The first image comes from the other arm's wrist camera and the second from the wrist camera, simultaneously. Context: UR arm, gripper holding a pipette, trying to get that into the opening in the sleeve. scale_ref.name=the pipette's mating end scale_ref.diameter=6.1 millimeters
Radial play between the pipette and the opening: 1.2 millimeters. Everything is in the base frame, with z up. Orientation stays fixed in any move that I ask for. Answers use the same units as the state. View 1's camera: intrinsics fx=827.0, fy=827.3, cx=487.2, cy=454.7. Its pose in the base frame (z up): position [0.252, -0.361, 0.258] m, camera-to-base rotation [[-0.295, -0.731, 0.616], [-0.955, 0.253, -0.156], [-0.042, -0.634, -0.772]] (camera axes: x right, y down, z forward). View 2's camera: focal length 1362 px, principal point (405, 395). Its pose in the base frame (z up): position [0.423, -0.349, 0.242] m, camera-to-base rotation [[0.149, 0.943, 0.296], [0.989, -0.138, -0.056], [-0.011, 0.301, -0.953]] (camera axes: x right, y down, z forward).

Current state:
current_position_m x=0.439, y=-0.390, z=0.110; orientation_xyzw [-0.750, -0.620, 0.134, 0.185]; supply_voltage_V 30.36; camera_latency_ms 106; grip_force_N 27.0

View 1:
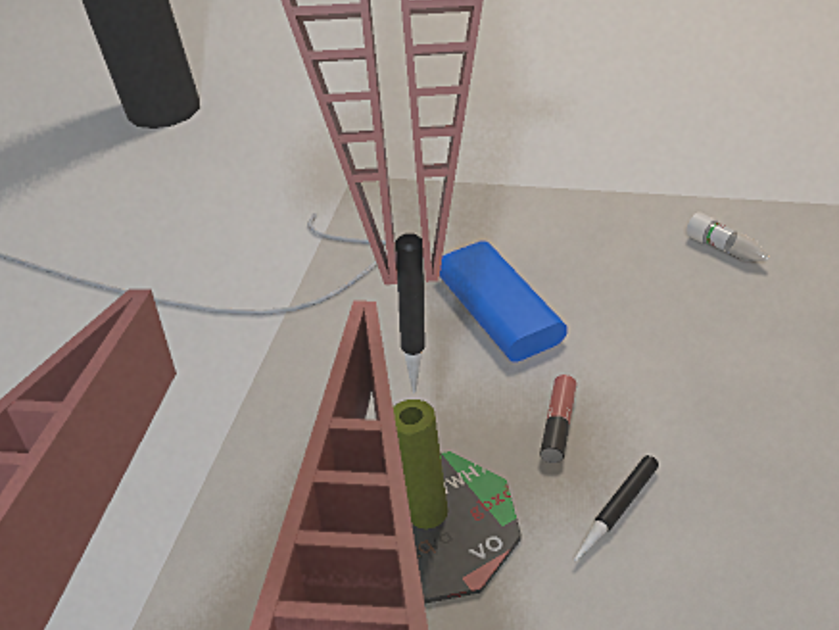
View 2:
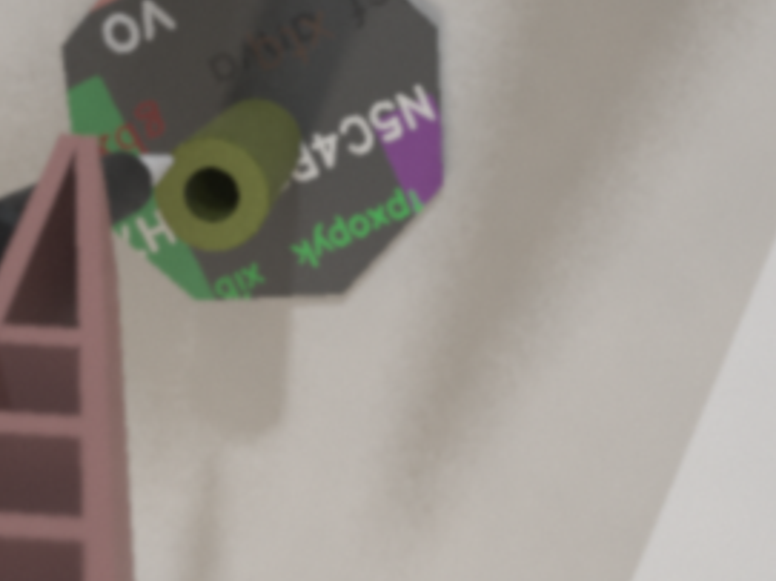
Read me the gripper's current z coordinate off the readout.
0.110 m
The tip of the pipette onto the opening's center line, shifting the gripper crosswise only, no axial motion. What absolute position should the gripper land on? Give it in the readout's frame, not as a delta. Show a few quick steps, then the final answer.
Now at x=0.439, y=-0.390, z=0.110
Move by x=0.008, y=0.001, z=0.000
x: 0.439 + 0.008 = 0.447
y: -0.390 + 0.001 = -0.389
z: 0.110 + 0.000 = 0.110
So: x=0.447, y=-0.389, z=0.110
